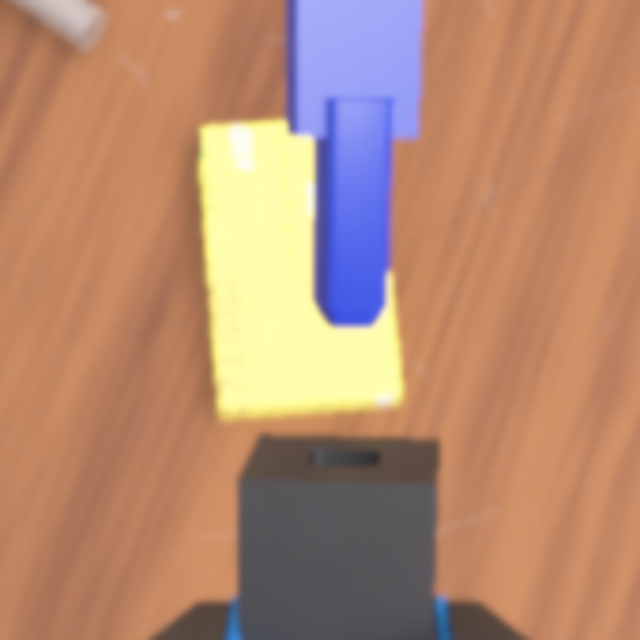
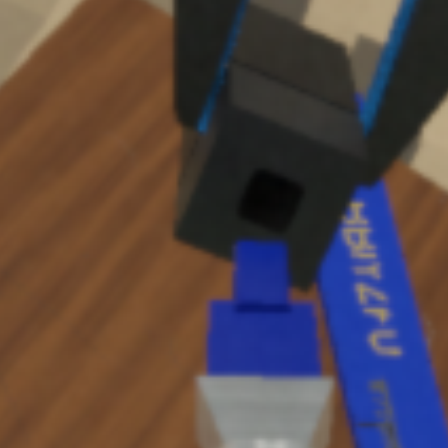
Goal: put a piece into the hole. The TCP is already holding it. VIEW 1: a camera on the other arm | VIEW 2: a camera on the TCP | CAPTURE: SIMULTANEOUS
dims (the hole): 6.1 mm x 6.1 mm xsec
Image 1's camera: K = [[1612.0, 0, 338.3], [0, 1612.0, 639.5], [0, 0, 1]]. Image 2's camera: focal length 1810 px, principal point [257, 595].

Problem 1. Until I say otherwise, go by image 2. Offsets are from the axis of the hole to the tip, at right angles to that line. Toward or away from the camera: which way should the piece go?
Toward the camera

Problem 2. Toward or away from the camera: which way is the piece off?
Away from the camera

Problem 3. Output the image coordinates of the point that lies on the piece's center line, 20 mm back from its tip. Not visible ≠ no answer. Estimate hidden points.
[261, 336]

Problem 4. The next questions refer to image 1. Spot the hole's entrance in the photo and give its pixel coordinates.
[343, 457]

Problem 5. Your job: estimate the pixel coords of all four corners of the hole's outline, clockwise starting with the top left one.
[311, 448], [381, 450], [378, 467], [305, 465]

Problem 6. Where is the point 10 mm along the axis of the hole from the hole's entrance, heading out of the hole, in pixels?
[345, 340]

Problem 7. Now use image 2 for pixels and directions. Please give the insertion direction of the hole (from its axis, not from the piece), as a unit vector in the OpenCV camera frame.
[-0.01, -0.52, 0.85]

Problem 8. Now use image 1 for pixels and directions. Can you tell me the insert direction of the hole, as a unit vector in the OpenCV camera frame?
[-0.01, 0.94, 0.35]

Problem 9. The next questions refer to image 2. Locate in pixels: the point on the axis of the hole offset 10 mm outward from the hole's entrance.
[271, 233]

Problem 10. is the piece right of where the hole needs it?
no

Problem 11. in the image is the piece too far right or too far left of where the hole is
too far left

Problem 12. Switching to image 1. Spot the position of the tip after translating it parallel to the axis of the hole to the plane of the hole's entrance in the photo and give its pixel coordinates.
[347, 449]

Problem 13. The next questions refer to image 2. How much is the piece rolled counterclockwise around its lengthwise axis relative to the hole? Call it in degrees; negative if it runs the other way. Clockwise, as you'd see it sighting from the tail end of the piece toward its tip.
21

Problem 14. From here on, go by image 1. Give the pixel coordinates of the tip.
[348, 325]

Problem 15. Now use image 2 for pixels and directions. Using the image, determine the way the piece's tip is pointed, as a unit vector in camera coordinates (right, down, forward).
[-0.01, -0.52, 0.85]

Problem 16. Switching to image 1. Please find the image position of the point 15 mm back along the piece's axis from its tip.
[351, 141]

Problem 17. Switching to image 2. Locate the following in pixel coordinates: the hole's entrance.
[270, 201]

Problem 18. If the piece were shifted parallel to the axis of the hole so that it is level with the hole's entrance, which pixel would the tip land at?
[258, 225]

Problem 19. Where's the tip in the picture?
[259, 260]

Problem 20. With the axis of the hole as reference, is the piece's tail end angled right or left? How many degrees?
0 deg
